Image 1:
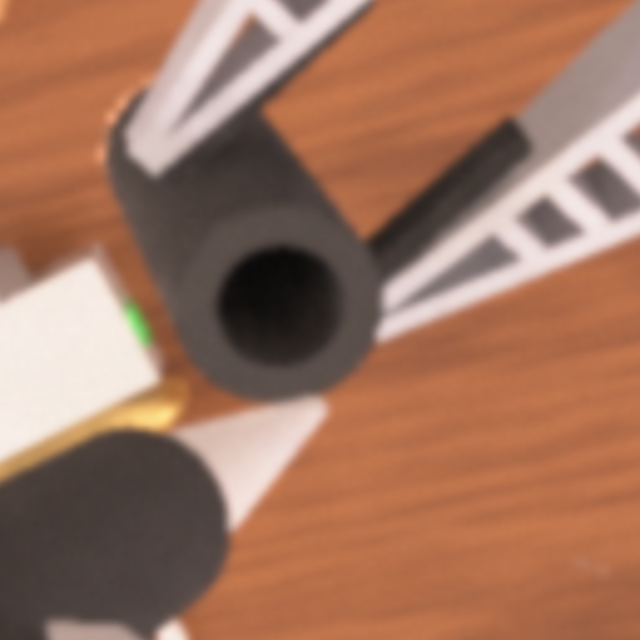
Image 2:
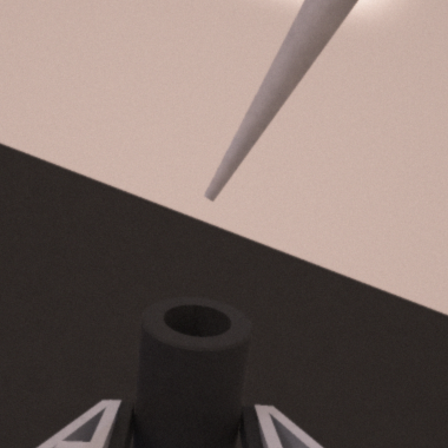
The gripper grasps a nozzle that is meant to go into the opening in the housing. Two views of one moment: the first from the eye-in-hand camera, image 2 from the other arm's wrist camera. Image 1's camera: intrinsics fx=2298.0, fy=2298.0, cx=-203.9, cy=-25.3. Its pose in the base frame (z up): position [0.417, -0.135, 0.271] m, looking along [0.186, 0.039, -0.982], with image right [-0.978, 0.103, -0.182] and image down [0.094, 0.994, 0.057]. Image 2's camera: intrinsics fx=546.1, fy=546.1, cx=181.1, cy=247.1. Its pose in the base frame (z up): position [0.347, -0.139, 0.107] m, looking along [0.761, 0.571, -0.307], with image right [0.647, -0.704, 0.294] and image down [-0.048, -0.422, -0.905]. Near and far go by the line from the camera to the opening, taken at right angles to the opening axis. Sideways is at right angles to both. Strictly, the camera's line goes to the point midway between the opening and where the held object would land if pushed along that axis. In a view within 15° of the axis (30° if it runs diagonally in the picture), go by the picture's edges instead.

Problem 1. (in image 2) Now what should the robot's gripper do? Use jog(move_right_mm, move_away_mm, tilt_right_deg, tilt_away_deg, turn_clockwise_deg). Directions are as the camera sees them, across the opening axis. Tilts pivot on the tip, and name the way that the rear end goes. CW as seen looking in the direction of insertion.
jog(0.2, -1.9, -26, -9, 0)
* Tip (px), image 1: x=314, y=407
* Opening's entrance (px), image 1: x=280, y=306
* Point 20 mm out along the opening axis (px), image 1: x=330, y=389
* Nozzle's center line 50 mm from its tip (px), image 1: x=136, y=522
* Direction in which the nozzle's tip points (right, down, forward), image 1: [0.41, 0.04, 0.91]
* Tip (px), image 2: x=208, y=198
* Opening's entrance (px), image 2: x=197, y=319
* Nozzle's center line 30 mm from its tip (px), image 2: x=317, y=20
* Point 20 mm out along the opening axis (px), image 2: x=209, y=201
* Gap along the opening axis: 20.0 mm
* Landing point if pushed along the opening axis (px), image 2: x=196, y=314
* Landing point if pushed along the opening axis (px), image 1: x=266, y=322
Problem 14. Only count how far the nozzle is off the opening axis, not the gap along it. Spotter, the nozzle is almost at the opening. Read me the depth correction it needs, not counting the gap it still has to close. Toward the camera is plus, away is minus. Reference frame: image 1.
+0.7 mm
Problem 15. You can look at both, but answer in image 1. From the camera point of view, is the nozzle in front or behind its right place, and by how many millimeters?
Behind, 0.7 mm
